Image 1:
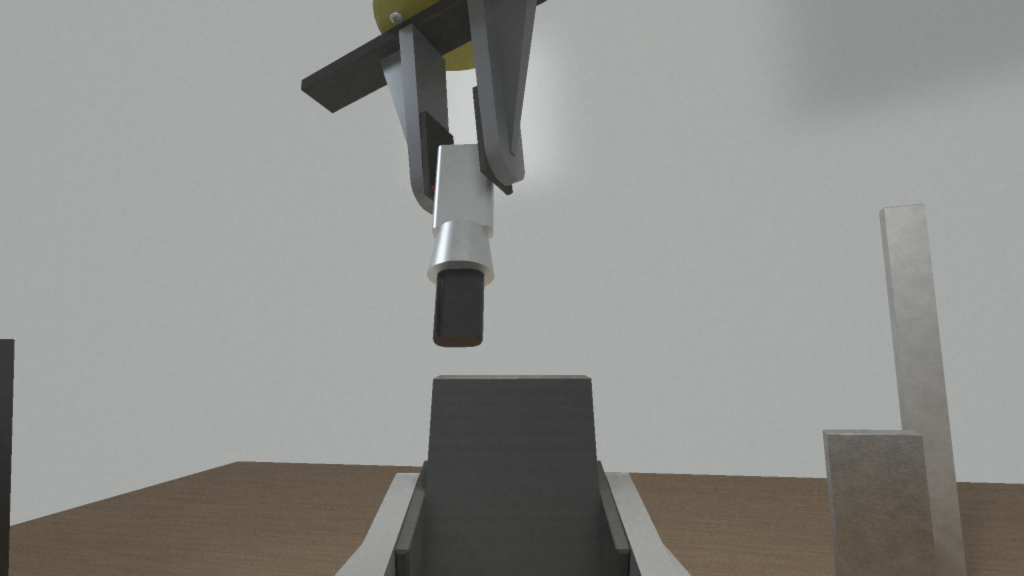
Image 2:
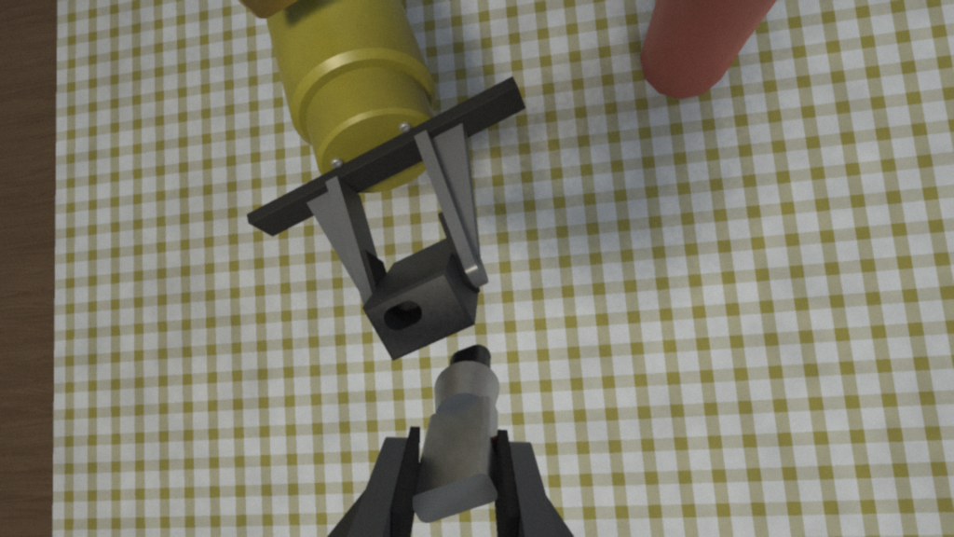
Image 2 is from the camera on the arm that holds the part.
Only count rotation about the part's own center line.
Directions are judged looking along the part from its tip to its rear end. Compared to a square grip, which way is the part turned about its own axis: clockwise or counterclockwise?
Clockwise

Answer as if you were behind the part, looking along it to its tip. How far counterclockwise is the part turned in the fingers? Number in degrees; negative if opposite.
+26

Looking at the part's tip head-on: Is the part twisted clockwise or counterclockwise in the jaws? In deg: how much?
Clockwise, 26 degrees
